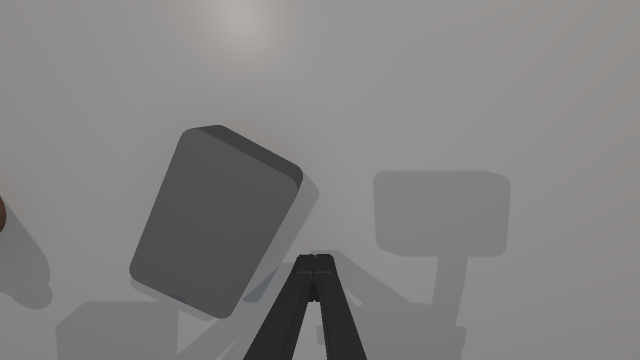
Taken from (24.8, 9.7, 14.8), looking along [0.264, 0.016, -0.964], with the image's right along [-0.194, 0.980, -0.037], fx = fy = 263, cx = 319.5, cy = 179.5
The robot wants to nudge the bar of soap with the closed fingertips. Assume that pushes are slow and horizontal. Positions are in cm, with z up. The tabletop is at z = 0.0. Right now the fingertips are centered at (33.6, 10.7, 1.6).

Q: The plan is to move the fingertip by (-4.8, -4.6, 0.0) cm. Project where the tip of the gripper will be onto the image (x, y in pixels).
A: (245, 171)

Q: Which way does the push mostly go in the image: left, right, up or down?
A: up

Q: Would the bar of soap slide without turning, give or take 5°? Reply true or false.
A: false
